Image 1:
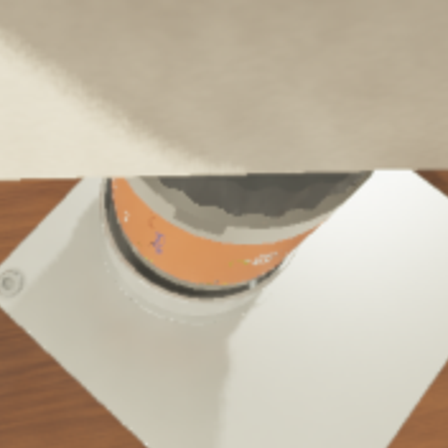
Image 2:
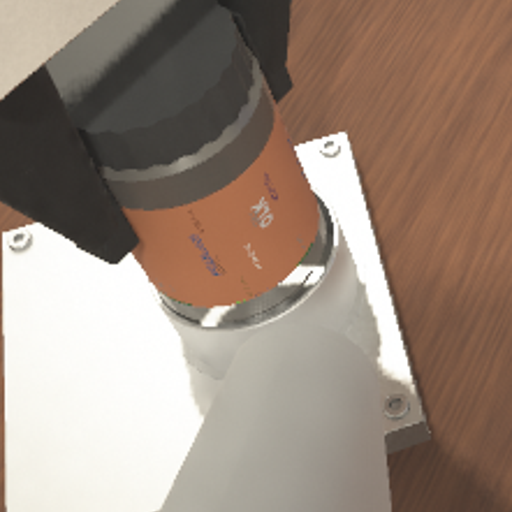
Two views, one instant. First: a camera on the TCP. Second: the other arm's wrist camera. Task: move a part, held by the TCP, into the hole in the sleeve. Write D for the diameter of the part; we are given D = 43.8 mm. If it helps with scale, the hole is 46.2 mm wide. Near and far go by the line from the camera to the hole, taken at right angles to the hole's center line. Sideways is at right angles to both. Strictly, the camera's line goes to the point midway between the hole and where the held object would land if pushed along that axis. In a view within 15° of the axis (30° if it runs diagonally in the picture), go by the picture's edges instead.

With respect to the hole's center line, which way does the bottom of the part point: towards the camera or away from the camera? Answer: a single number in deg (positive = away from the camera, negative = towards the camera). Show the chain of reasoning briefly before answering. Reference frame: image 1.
If it were straight, the part would be seen about 17° from end-on
It's seen about 18° from end-on
Its top leans 18 - 17 = 1° away from the camera, so its bottom points towards the camera
Answer: -1
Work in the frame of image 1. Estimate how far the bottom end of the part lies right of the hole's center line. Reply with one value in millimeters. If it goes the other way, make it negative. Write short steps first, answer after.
Bottom at (208, 196), hole at (203, 198)
Gap along the axis ≈ 0.2 mm
Pushed straight in, it lands at (208, 196)
Its miss has a component of 3.7 px right
Scale that way ≈ 4.32 px/mm
Offset = 3.7 / 4.32 = 0.9 mm
Answer: 0.9
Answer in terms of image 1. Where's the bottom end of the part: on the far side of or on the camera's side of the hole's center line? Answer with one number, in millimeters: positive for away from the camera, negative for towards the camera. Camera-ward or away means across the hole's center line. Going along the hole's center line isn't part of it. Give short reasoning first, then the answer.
Image 1: bottom at (208, 196), hole at (203, 198)
Image 2: bottom at (242, 251), hole at (243, 247)
Let g be the gap along the axis, d the offset away from image 1's camera, and s the offset to the right in image 1
s ≈ 0.9 mm
In image 1 it looks 0.8 mm out along the axis: 0.29 g + 0.96 d - 0.01 s = 0.8
In image 2 it looks -0.5 mm out along the axis: 0.63 g - 0.77 d - 0.1 s = -0.5
Solving: g = 0.3 mm, d = 0.8 mm
Answer: 0.8
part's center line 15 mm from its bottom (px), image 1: (215, 176)
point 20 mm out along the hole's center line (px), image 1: (212, 171)
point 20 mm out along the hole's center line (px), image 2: (219, 201)
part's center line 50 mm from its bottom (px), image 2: (173, 125)
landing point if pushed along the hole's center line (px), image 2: (242, 251)
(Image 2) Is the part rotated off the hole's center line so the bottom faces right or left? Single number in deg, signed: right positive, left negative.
0
